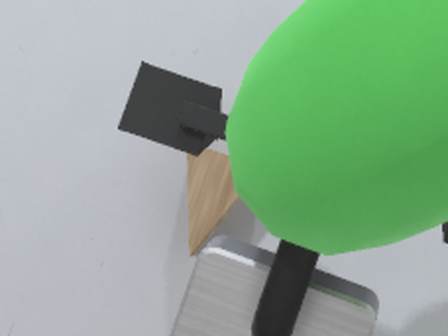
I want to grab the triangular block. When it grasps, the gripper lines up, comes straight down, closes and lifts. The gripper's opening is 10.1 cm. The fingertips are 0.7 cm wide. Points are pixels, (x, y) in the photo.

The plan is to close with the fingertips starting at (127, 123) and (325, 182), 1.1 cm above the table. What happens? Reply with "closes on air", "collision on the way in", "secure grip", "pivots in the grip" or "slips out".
secure grip
